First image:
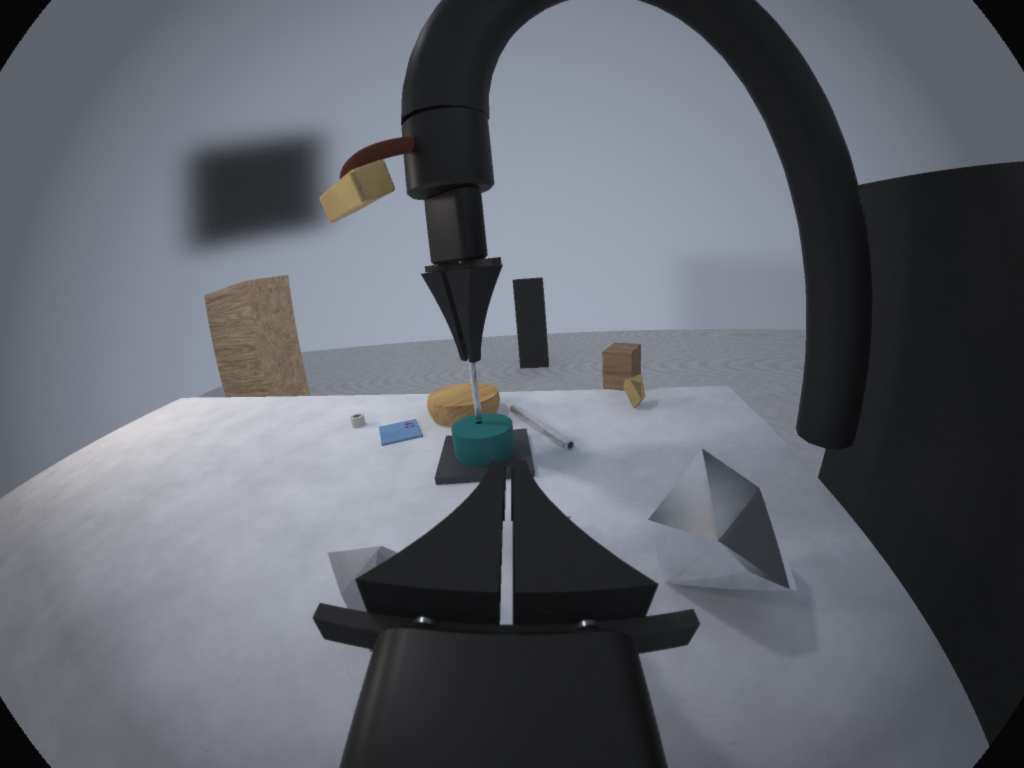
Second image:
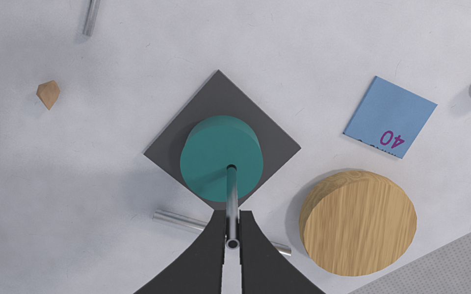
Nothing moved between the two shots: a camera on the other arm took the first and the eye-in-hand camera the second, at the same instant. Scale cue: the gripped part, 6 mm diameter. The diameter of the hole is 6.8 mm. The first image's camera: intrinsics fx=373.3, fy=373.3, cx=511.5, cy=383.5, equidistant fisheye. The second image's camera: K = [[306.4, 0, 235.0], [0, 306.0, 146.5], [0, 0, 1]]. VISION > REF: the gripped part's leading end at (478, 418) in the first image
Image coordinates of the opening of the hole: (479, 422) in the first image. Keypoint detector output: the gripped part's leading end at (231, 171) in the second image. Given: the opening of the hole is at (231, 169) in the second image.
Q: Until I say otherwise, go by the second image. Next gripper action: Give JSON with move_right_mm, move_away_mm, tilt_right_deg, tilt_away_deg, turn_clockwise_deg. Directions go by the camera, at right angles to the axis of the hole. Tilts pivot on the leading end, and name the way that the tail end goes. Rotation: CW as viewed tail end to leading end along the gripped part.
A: {"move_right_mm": 0.0, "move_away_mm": 0.0, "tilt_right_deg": 0, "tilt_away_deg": 0, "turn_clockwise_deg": 0}
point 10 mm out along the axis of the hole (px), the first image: (478, 412)
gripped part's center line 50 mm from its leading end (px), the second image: (232, 213)
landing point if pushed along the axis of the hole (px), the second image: (231, 169)
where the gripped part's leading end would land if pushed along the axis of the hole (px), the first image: (479, 422)
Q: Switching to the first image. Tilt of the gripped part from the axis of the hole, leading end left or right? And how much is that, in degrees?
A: 0.0°
